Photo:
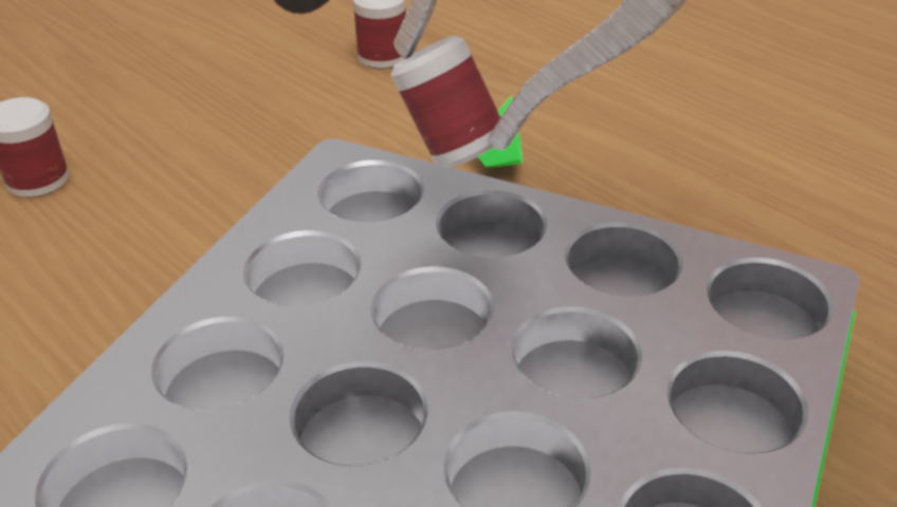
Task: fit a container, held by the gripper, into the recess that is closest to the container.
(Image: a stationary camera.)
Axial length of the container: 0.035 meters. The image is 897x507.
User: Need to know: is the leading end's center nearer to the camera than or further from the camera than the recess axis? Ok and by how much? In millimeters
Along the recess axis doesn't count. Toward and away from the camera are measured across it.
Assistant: 2.9 mm further

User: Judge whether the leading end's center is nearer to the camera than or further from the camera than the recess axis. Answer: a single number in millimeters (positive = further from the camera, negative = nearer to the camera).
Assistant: 2.9

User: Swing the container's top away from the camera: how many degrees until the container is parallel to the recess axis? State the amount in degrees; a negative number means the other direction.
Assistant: -20

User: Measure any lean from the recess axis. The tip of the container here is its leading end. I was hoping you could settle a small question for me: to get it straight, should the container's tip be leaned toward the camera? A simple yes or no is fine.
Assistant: No

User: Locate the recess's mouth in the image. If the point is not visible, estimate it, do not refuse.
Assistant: (491, 222)

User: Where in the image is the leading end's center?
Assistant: (473, 151)

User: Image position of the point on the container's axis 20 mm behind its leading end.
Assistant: (445, 94)

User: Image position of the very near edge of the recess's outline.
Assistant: (491, 255)

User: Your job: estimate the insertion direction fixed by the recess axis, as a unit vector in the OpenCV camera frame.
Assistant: [0.01, 0.77, 0.63]

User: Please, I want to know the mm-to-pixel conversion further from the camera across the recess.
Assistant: 1.8

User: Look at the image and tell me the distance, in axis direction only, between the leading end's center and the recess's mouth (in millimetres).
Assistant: 26.1

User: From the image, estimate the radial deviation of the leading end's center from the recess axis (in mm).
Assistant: 6.9
